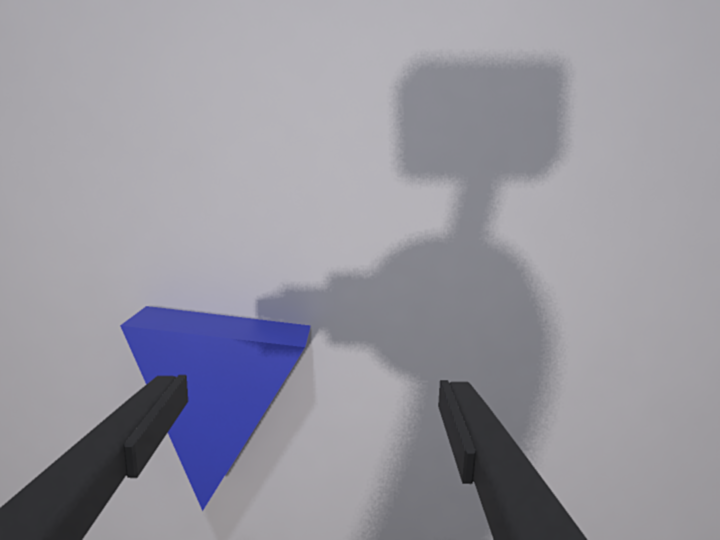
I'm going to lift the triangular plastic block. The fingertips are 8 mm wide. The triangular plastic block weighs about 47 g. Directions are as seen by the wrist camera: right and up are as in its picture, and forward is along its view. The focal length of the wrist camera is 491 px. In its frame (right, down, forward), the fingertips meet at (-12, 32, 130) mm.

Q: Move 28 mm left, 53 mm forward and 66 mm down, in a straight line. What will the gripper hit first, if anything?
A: Nothing

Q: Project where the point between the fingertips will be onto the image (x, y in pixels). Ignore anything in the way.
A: (251, 534)

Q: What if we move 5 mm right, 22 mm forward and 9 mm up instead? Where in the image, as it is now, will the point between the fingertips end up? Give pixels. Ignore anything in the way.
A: (337, 344)

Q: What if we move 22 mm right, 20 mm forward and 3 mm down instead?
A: (392, 385)

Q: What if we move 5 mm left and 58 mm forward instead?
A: (315, 353)

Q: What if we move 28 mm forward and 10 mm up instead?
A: (322, 338)
